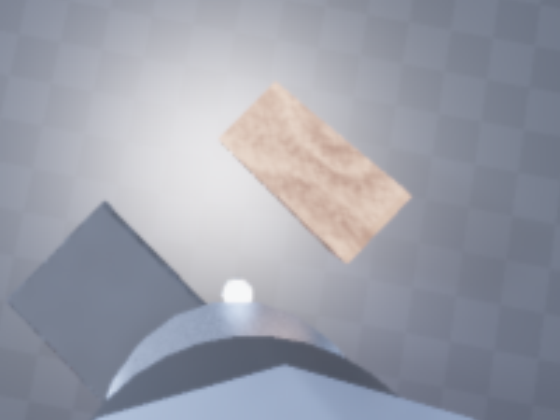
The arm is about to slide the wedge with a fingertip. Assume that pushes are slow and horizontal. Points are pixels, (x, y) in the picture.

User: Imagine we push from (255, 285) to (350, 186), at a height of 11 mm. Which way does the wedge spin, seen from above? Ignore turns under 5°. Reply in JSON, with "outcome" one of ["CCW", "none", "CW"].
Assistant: {"outcome": "CCW"}
